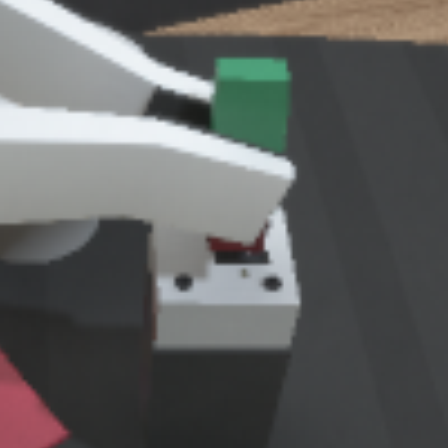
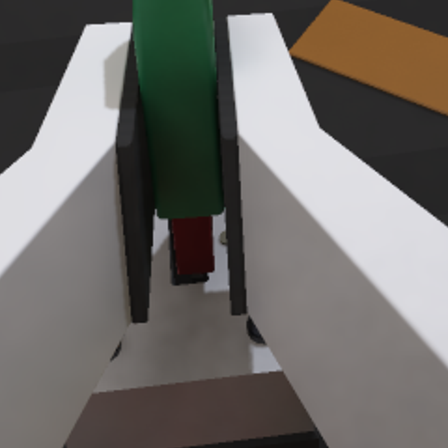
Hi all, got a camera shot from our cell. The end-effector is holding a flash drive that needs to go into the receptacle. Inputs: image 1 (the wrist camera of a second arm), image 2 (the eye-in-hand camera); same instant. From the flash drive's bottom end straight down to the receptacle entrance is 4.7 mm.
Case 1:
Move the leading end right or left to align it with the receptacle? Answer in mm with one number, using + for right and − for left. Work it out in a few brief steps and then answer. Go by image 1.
Leading end at [235, 245], receptacle at [241, 256]
Gap along the axis ≈ 4.7 mm
Pushed straight in, it lands at [232, 260]
Its miss has a component of 8.5 px left
Scale that way ≈ 4.58 px/mm
Offset = 8.5 / 4.58 = 1.9 mm
Answer: 1.9

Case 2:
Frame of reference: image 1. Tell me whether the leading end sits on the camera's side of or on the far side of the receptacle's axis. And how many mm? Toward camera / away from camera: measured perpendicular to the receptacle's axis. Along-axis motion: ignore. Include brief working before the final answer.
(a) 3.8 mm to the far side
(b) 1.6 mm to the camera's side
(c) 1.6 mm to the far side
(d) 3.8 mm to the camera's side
Image 1: leading end at [235, 245], receptacle at [241, 256]
Image 2: leading end at [195, 232], receptacle at [187, 243]
Let g be the gap along the axis, d the offset away from image 1's camera, and s the offset to the right in image 1
s ≈ -1.9 mm
In image 1 it looks 2.3 mm out along the axis: 0.71 g + 0.7 d = 2.3
In image 2 it looks 1.1 mm across the axis (right is positive): -0.97 d + 0.23 s = 1.1
Solving: g = 4.8 mm, d = -1.6 mm
Answer: b

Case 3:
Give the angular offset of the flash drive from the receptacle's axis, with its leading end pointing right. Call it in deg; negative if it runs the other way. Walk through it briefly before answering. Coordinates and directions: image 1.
Leading end at [235, 245]
30 mm back along its center line: [246, 135]
If it were straight, that would be at [252, 136]
The difference has a component of 6.2 px left
At about 5.17 px/mm, that's 6.2 / 5.17 = 1.2 mm
Its tail end leans asin(1.2 / 30) = 2° that way, so its leading end points right
Answer: 2

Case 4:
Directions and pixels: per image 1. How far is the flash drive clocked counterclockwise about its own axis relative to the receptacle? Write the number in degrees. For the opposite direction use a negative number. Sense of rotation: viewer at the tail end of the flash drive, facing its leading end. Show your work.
Across its leading end, its midline runs from [207, 244] to [262, 245]
Matched to the receptacle, that would run from [207, 245] to [262, 244]
So it's rolled about 2° clockwise
Answer: -2

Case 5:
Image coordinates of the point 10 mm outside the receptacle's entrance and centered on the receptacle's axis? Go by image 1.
[247, 224]

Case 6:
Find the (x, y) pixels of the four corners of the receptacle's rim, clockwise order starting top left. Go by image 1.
[213, 248], [268, 249], [270, 265], [215, 264]

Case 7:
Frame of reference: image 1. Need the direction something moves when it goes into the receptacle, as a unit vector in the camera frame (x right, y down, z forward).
[-0.07, 0.59, 0.80]

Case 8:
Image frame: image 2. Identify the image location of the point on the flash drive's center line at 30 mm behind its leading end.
[179, 61]

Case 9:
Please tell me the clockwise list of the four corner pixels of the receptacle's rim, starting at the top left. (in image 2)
[167, 207], [202, 203], [209, 281], [171, 286]

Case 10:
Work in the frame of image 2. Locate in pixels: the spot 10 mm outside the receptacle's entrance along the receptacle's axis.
[182, 191]

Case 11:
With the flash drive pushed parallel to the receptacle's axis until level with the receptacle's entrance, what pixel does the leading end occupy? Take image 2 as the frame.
[197, 256]
